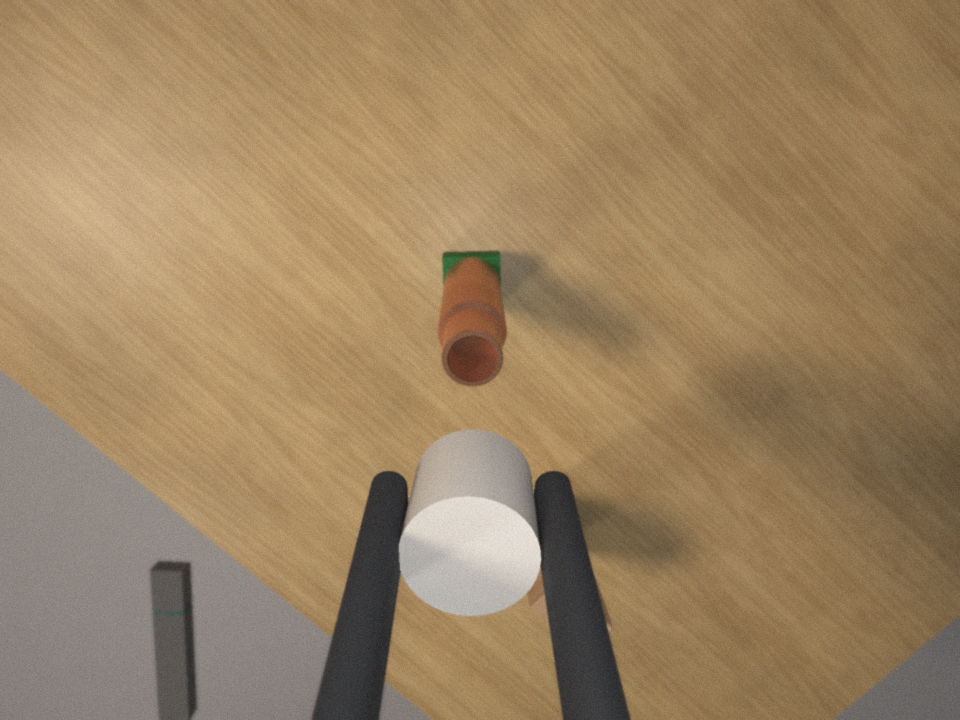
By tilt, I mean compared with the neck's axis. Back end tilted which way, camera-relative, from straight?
Toward the camera.

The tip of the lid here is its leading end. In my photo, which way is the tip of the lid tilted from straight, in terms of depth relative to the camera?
Away from the camera

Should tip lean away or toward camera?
toward

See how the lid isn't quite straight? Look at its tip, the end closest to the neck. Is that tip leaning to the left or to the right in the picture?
Right

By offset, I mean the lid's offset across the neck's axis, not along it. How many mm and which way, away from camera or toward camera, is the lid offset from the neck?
2.0 mm toward the camera.

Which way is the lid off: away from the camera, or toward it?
toward

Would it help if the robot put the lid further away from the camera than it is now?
Yes
